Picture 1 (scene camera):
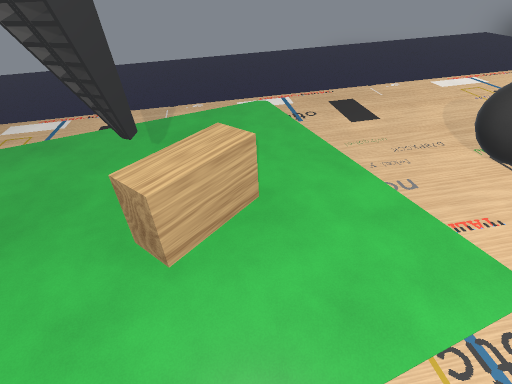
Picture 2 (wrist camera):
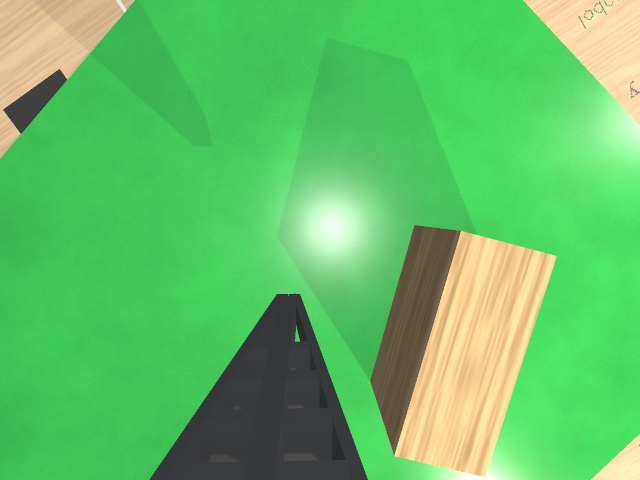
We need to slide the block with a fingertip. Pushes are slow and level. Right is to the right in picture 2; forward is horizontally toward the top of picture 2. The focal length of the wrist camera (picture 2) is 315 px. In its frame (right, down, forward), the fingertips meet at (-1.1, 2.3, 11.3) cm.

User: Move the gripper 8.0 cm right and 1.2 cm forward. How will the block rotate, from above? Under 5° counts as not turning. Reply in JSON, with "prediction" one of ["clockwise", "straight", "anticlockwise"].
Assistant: {"prediction": "clockwise"}

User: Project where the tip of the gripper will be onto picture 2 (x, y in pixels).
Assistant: (511, 270)
